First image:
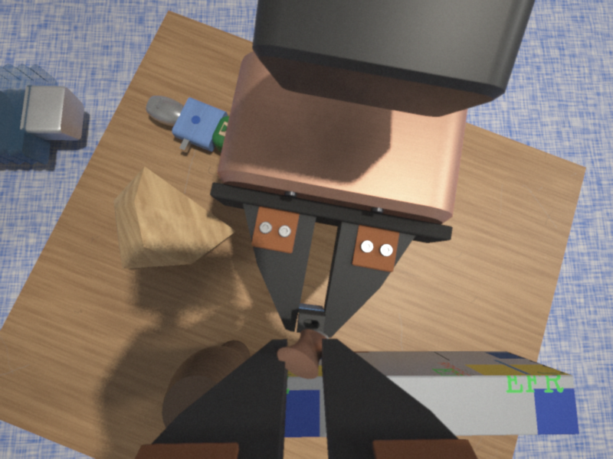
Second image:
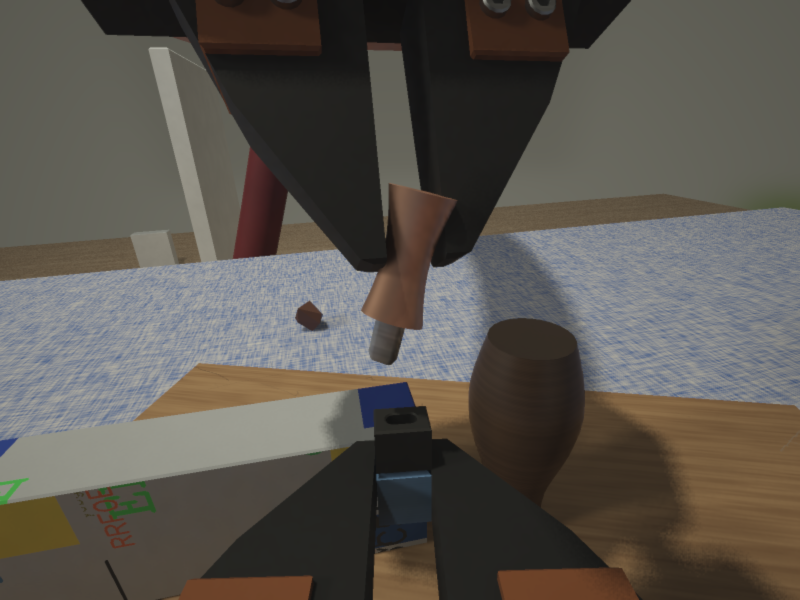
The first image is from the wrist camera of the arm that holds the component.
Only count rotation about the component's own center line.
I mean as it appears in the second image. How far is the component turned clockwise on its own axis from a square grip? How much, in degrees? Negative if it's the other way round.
27

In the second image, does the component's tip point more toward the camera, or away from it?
away
